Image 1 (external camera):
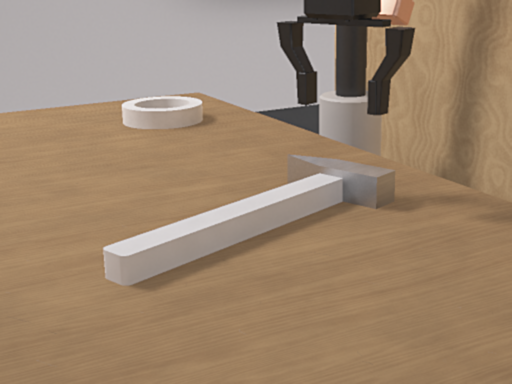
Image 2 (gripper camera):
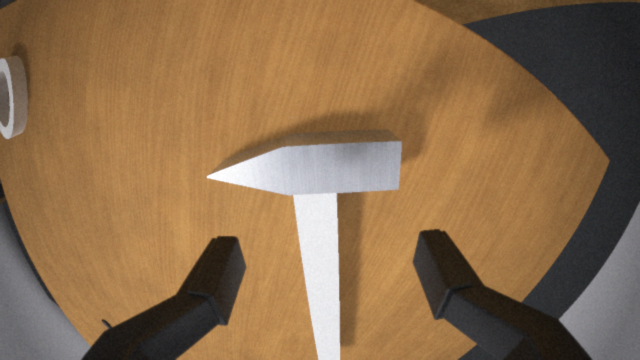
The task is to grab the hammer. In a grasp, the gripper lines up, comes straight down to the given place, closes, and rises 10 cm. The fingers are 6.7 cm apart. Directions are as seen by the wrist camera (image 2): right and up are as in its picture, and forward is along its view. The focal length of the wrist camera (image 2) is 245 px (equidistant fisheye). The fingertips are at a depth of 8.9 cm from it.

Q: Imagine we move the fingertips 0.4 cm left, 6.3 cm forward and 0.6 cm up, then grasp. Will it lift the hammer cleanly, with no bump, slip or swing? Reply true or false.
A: false

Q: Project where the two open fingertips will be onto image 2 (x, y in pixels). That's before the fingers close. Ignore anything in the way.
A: [266, 215] and [372, 212]

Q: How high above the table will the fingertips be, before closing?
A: 2.5 cm

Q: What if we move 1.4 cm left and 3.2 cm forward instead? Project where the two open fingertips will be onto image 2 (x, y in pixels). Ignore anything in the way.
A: [236, 234] and [366, 232]

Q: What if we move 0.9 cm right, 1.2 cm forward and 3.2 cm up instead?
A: [268, 170] and [424, 165]

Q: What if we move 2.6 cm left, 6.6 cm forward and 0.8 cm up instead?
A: [235, 211] and [337, 209]

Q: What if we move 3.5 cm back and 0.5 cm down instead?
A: [206, 304] and [459, 296]

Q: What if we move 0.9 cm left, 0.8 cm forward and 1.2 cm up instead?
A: [227, 218] and [389, 214]

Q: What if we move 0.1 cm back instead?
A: [242, 253] and [416, 248]

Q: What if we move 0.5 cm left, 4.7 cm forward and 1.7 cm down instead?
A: [260, 257] and [375, 255]
